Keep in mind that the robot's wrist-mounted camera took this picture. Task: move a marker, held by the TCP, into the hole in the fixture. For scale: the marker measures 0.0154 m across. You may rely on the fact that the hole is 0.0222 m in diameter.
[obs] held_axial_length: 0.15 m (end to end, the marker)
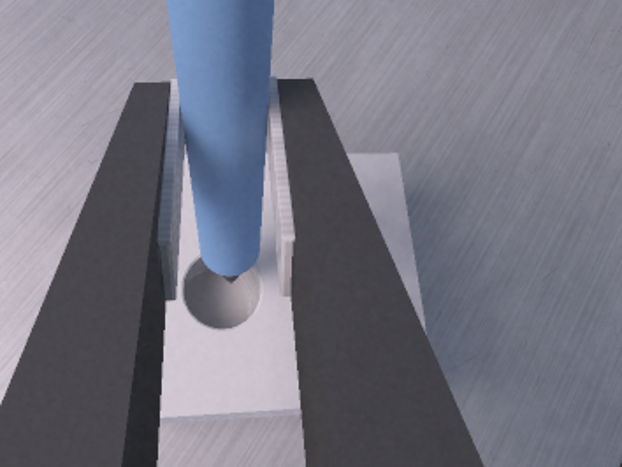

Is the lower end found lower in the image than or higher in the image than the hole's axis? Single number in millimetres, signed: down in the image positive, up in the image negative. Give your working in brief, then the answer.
Lower end at (231, 281), hole at (222, 288)
Gap along the axis ≈ 0.3 mm
Pushed straight in, it lands at (231, 281)
Its miss has a component of 7.4 px up in the image
Scale that way ≈ 3.53 px/mm
Offset = 7.4 / 3.53 = 2.1 mm
Answer: -2.1
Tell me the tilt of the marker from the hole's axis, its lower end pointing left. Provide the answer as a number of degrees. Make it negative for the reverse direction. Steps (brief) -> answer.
Lower end at (231, 281)
50 mm back along its center line: (228, 210)
If it were straight, that would be at (257, 233)
The difference has a component of 28.6 px left
At about 4.37 px/mm, that's 28.6 / 4.37 = 6.5 mm
Its rear end leans asin(6.5 / 50) = 7° that way, so its lower end points right
Answer: -7
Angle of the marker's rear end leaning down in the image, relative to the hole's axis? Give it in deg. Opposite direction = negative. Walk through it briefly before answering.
Lower end at (231, 281)
50 mm back along its center line: (228, 210)
If it were straight, that would be at (257, 233)
The difference has a component of 22.3 px up in the image
At about 4.27 px/mm, that's 22.3 / 4.27 = 5.2 mm
Its rear end leans asin(5.2 / 50) = 6° that way, so its lower end points down in the image
Answer: -6
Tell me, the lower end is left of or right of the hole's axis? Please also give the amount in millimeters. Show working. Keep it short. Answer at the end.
Lower end at (231, 281), hole at (222, 288)
Gap along the axis ≈ 0.3 mm
Pushed straight in, it lands at (231, 281)
Its miss has a component of 8.5 px right
Scale that way ≈ 3.48 px/mm
Offset = 8.5 / 3.48 = 2.4 mm
Answer: 2.4 mm right
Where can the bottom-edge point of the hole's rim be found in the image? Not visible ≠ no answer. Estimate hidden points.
(221, 328)
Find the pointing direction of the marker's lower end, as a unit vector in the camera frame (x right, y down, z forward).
[-0.02, 0.53, 0.85]
